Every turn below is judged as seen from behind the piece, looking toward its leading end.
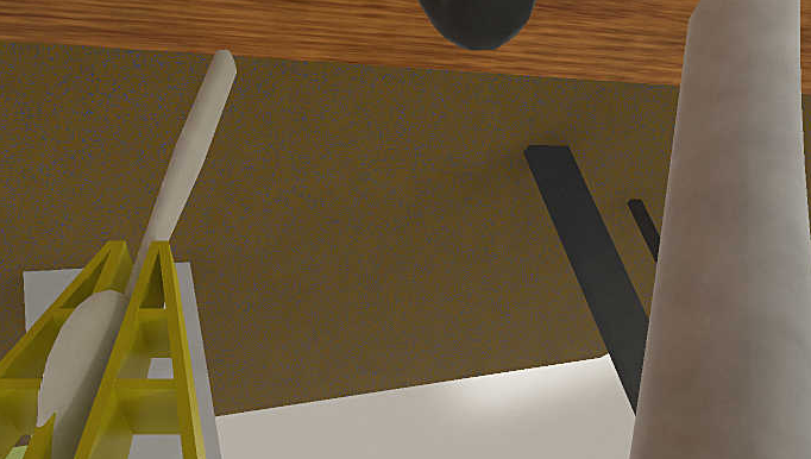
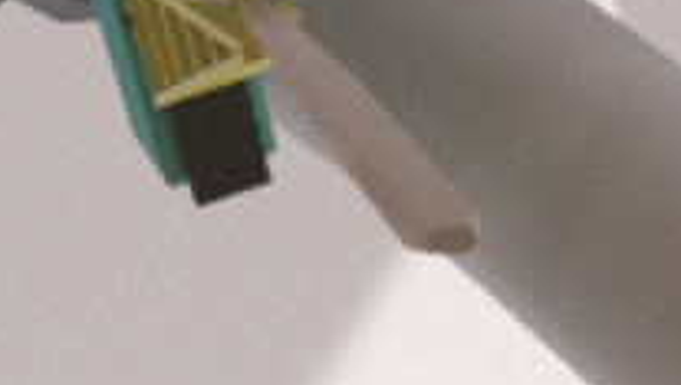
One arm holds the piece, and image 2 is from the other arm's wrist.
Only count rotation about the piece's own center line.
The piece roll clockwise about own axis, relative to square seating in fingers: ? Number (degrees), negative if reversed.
-17
